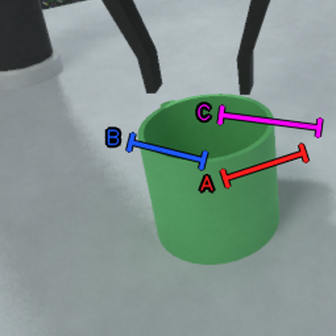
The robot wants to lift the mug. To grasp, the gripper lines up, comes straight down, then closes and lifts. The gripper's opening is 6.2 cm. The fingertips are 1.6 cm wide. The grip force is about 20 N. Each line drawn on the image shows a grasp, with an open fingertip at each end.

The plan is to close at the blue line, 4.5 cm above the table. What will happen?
It's held firmly, and lifts cleanly.
